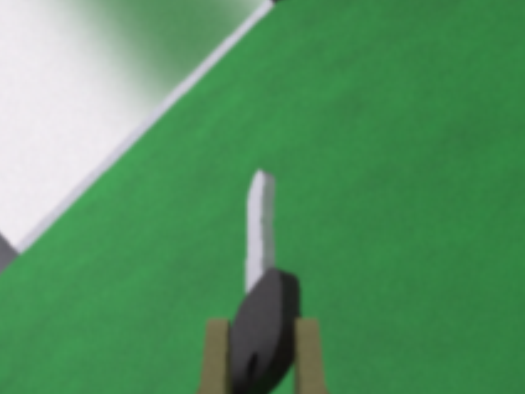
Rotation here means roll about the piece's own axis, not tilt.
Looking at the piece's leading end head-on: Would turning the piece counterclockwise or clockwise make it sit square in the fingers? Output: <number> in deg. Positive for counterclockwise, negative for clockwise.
-27
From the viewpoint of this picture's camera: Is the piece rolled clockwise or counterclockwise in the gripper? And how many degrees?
clockwise, 27 degrees
